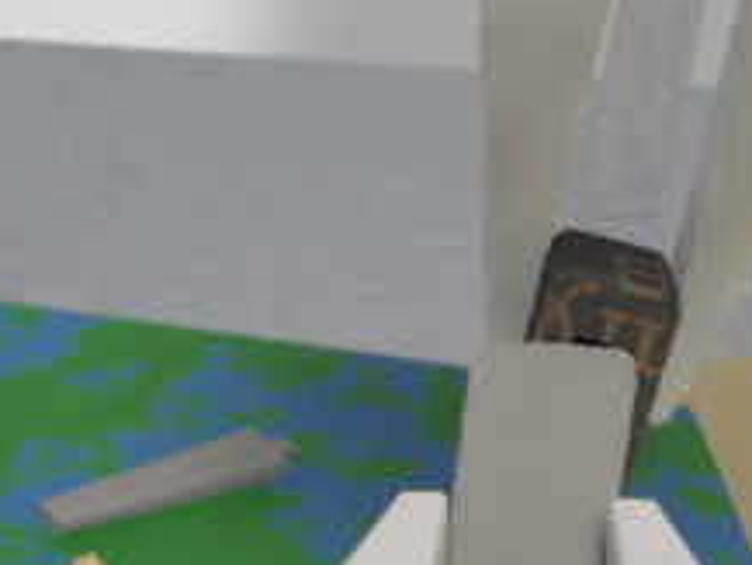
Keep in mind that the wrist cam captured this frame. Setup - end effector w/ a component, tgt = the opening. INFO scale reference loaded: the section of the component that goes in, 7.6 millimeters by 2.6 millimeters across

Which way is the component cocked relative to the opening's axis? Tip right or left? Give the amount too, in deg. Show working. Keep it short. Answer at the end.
Tip at (556, 352)
30 mm back along its center line: (541, 454)
If it were straight, that would be at (558, 470)
The difference has a component of 15.7 px left
At about 9.7 px/mm, that's 15.7 / 9.7 = 1.6 mm
Its tail end leans asin(1.6 / 30) = 3° that way, so its tip points right
Answer: 3° right
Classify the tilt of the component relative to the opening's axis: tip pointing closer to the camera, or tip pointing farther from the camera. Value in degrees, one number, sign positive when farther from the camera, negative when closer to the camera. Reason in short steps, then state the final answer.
Tip at (556, 352)
30 mm back along its center line: (541, 454)
If it were straight, that would be at (558, 470)
The difference has a component of 16.5 px closer to the camera
At about 8.92 px/mm, that's 16.5 / 8.92 = 1.8 mm
Its tail end leans asin(1.8 / 30) = 3° that way, so its tip points farther from the camera
Answer: 3
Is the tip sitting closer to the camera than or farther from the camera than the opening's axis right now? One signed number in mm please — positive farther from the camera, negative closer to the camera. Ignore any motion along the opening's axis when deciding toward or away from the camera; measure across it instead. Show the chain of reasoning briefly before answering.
Tip at (556, 352), opening at (601, 356)
Gap along the axis ≈ 2.1 mm
Pushed straight in, it lands at (556, 345)
Its miss has a component of 13.1 px closer to the camera
Scale that way ≈ 7.23 px/mm
Offset = 13.1 / 7.23 = 1.8 mm
Answer: -1.8
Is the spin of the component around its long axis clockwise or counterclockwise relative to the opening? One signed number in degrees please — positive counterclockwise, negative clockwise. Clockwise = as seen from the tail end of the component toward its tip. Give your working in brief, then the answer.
Across its tip, its midline runs from (526, 350) to (586, 354)
Matched to the opening, that would run from (528, 344) to (585, 360)
So it's rolled about 13° counterclockwise
Answer: 13
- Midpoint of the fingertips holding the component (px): (526, 532)
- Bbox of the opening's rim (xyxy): [567, 337, 635, 375]
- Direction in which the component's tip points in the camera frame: [0.07, -0.15, 0.99]
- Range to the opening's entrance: 15.8 cm
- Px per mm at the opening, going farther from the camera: 7.2
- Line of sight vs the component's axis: 20°
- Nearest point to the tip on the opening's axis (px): (602, 363)
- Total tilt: 5°
